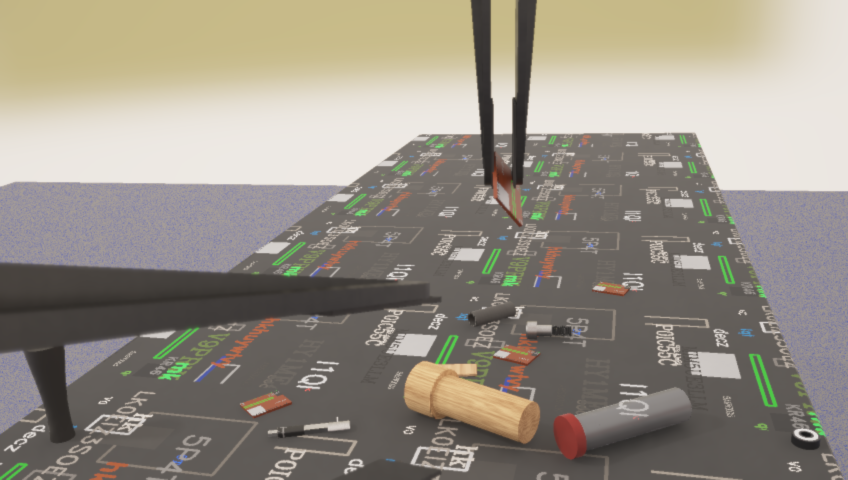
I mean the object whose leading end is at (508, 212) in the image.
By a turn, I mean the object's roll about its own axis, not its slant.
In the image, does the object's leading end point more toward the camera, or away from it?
Toward

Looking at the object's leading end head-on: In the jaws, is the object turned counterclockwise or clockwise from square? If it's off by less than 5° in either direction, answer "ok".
Counterclockwise
